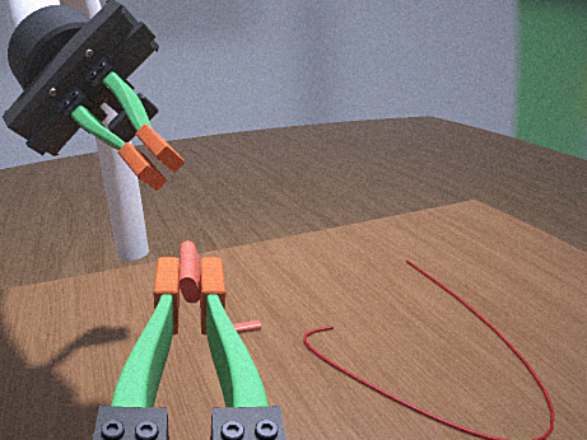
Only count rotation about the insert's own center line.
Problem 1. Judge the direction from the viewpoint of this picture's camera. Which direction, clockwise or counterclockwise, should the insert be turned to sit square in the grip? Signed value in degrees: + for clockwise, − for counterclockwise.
19
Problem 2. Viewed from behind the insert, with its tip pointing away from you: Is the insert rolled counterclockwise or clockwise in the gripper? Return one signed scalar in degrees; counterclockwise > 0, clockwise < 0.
19
